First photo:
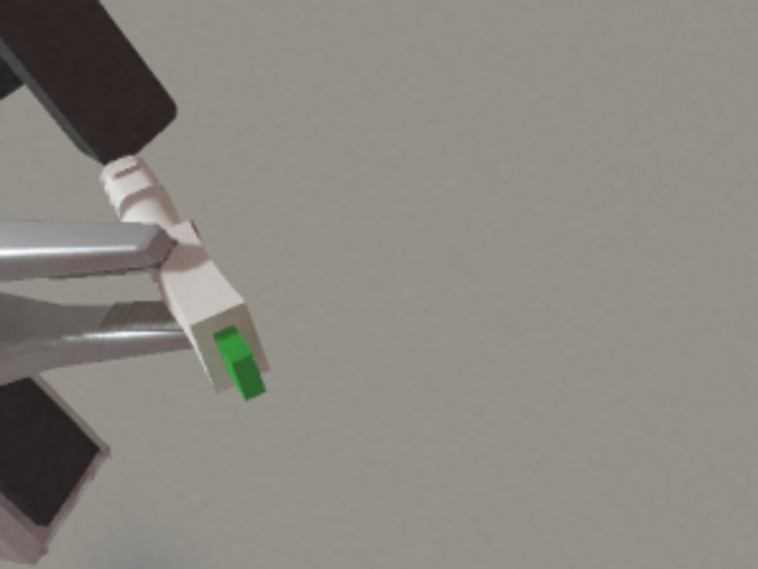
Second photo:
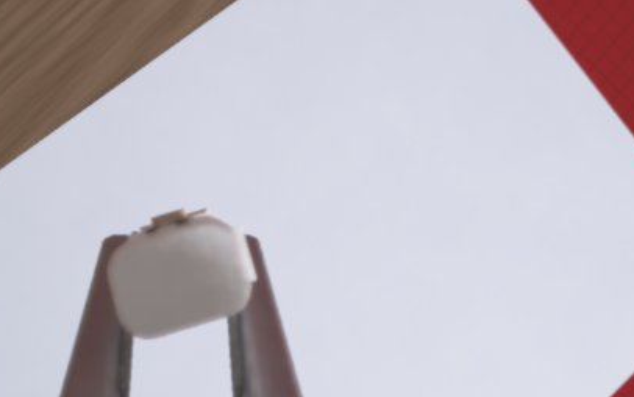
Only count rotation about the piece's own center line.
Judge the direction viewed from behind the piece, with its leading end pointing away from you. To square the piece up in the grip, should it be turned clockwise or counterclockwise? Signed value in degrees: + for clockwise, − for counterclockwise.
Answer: 16

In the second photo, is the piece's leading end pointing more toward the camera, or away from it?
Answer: Away

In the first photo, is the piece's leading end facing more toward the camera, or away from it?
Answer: Toward
